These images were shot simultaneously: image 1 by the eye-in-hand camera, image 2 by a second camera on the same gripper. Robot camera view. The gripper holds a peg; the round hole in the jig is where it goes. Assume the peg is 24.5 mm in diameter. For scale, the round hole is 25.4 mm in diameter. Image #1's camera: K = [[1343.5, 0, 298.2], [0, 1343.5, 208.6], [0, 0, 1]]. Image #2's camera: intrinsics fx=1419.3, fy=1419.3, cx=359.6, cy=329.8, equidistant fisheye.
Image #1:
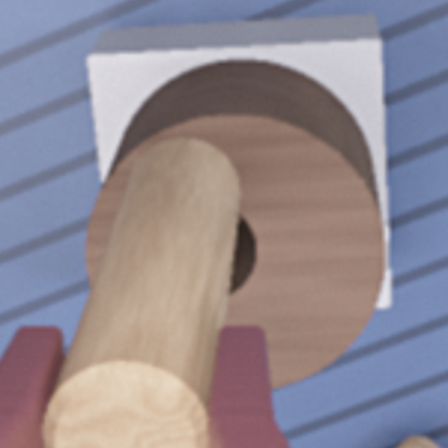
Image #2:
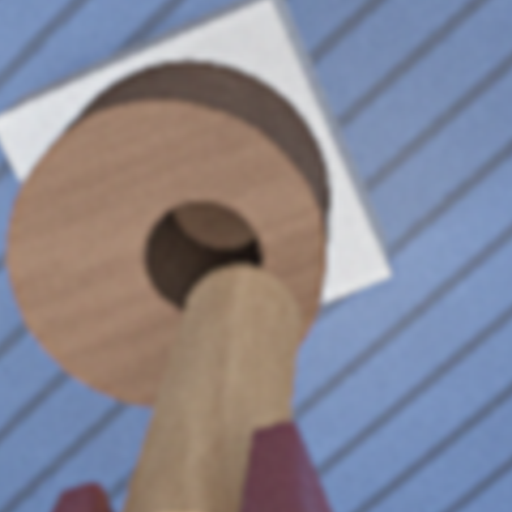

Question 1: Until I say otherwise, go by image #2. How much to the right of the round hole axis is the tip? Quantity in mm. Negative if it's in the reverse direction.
11
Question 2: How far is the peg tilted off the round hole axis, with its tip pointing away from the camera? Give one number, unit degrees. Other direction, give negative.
0
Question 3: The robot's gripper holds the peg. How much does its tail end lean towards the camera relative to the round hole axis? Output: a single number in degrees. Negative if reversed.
0
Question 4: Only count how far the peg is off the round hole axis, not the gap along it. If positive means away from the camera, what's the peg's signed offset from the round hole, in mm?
+11 mm
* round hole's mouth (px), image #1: (201, 250)
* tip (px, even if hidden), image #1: (185, 187)
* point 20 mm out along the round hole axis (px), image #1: (195, 287)
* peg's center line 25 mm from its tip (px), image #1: (175, 229)
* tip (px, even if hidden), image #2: (243, 318)
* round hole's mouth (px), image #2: (202, 258)
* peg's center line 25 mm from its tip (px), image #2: (233, 364)
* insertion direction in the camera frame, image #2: [0.00, -0.36, 0.93]
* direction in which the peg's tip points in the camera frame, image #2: [0.00, -0.36, 0.93]
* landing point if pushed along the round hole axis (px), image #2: (243, 318)
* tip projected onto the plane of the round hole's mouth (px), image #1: (185, 187)
